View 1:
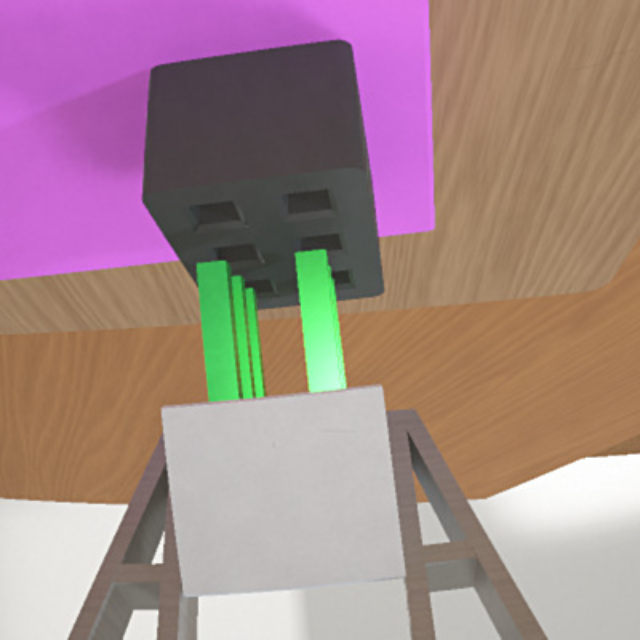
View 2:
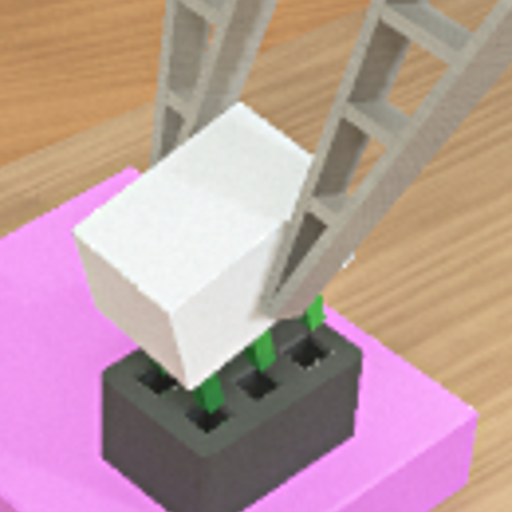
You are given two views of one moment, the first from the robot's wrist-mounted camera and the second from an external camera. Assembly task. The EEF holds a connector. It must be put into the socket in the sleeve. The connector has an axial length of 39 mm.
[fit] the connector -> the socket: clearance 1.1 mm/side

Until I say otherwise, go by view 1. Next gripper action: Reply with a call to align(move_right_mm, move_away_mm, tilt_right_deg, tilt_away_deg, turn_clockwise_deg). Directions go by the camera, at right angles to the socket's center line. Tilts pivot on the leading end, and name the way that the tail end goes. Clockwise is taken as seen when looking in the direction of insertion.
align(0.8, 1.5, -3, -15, -3)
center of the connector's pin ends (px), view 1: (273, 274)
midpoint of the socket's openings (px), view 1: (277, 252)
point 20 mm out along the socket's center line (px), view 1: (285, 390)
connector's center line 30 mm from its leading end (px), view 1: (297, 496)
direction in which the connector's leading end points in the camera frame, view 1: [-0.12, -0.97, 0.23]
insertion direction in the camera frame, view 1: [-0.10, -0.87, 0.48]
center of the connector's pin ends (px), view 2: (238, 341)
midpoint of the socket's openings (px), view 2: (233, 363)
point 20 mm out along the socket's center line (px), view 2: (238, 278)
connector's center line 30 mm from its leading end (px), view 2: (212, 236)
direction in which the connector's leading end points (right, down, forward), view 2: [0.19, 0.61, 0.77]
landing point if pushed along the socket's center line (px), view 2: (237, 357)
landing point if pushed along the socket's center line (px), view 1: (271, 247)
